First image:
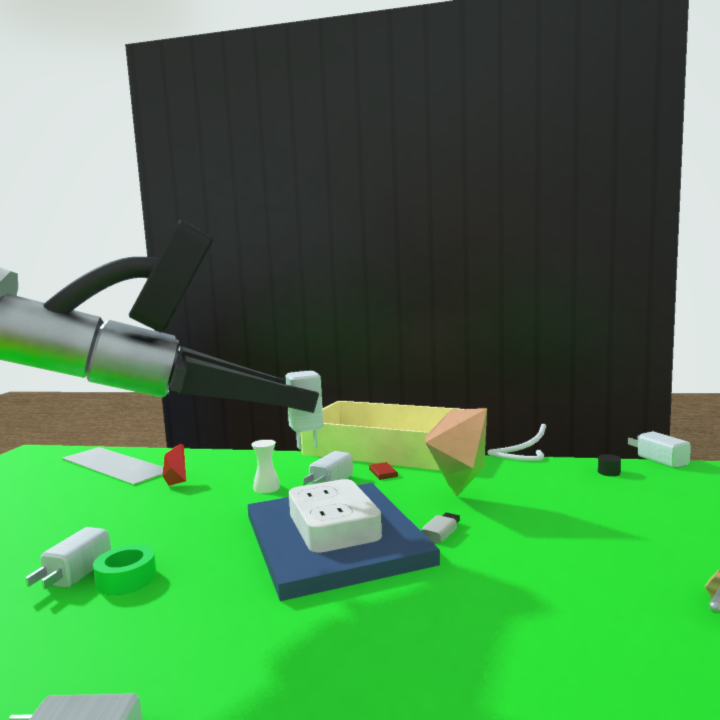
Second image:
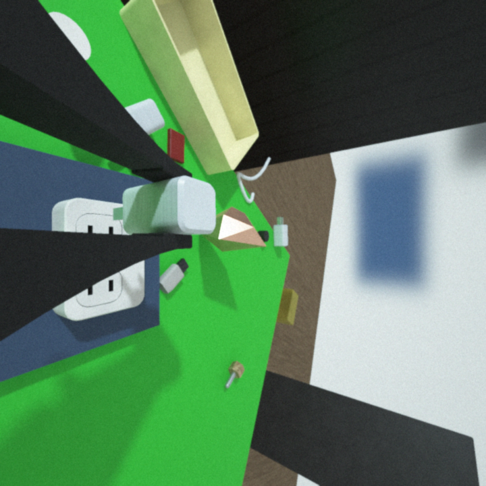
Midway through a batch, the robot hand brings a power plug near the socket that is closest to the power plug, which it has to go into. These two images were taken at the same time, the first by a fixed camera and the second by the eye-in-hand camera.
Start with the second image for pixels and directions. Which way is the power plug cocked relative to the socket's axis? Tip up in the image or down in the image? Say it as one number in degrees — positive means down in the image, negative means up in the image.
1

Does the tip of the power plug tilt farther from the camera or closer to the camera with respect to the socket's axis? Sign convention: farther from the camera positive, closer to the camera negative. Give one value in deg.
0

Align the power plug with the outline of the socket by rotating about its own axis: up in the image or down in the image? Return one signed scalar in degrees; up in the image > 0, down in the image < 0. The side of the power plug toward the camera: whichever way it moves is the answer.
0

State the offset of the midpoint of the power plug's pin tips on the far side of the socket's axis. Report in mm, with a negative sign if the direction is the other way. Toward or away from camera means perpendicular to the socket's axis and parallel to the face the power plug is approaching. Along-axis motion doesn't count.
-2.8

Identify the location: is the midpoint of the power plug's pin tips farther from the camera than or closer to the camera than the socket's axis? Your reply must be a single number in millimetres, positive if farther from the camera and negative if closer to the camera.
-2.8
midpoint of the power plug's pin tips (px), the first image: (307, 447)
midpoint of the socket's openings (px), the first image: (317, 493)
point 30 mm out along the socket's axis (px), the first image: (315, 454)
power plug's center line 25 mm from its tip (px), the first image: (305, 414)
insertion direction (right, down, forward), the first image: [0.04, 0.98, 0.17]
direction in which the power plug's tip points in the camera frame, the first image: [0.05, 0.99, 0.16]
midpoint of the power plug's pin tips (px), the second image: (125, 215)
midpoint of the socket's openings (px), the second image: (101, 231)
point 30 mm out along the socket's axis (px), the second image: (127, 230)
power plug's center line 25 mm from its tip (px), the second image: (154, 212)
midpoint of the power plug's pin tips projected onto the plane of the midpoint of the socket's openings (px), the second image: (94, 219)
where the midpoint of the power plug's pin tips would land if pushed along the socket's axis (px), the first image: (310, 490)
